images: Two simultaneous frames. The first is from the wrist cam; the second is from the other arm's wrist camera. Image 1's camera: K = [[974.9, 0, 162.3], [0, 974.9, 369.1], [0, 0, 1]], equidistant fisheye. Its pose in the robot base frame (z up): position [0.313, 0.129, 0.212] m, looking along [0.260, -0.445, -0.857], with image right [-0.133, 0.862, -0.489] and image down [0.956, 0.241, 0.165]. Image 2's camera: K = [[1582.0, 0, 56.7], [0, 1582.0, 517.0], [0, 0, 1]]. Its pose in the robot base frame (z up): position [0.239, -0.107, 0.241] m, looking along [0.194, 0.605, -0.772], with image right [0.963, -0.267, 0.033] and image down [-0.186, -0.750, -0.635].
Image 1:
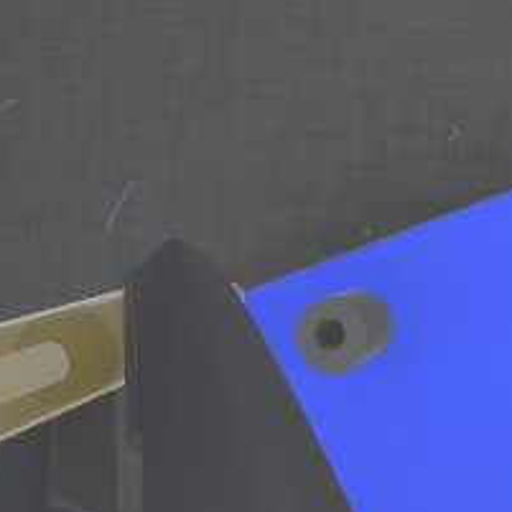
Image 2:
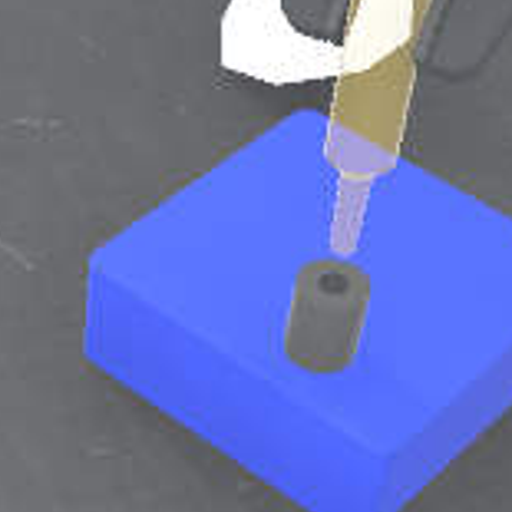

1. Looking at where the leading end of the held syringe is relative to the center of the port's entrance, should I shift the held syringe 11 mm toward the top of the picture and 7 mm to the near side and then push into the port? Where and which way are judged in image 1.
Not yet. That move goes the wrong way. Tilt the held syringe's tail end 3° toward the top of the picture and 3° to the far side, pivoting on its tip. Move the held syringe 11 mm toward the bottom of the picture and 7 mm to the near side. Then slide it straight in.
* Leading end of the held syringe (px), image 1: [232, 296]
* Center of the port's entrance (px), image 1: [329, 334]
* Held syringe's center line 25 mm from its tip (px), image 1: [166, 320]
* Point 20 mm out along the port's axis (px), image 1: [286, 352]
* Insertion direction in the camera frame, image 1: [0.49, -0.16, 0.86]
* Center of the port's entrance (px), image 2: [333, 283]
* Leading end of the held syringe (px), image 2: [342, 248]
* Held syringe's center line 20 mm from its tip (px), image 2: [363, 141]
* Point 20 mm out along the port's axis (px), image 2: [354, 193]
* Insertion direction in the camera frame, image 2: [-0.03, 0.63, 0.77]
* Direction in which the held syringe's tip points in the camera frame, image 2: [-0.03, 0.69, 0.72]
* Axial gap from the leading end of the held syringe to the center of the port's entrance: 19 mm
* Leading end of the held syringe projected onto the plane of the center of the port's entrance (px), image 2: [323, 331]
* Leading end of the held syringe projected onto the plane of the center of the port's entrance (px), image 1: [277, 285]
